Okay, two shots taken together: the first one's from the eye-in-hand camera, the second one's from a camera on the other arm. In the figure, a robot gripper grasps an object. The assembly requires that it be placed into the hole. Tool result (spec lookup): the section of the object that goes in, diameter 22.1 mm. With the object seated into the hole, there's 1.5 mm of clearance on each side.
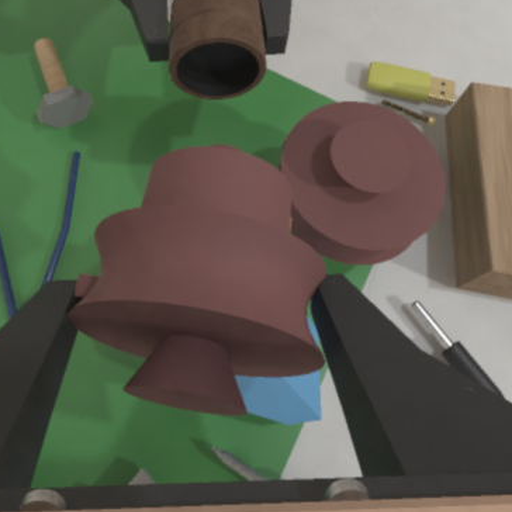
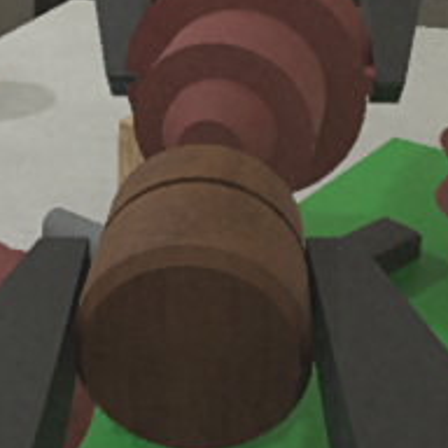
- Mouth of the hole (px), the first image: (217,71)
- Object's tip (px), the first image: (224,157)
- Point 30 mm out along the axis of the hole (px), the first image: (221,156)
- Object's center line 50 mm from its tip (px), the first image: (191,359)
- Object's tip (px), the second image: (210,151)
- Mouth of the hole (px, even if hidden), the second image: (205,232)
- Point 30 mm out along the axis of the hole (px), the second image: (215,141)
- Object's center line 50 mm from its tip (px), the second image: (259,53)
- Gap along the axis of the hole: 29 mm
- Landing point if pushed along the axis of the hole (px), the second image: (199,242)
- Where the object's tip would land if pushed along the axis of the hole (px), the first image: (220,74)
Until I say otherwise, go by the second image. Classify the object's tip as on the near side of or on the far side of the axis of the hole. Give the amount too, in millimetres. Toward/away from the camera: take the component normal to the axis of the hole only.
Far side, 2 mm
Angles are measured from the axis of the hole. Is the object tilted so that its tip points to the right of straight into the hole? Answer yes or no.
no
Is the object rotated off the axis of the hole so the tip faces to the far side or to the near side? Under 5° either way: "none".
none
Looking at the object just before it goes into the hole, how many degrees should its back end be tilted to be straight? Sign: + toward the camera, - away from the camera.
-2.8°
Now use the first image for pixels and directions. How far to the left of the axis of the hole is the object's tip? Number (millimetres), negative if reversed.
-1
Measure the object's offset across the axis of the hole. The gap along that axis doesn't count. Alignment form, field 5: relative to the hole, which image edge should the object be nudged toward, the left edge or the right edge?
Left edge
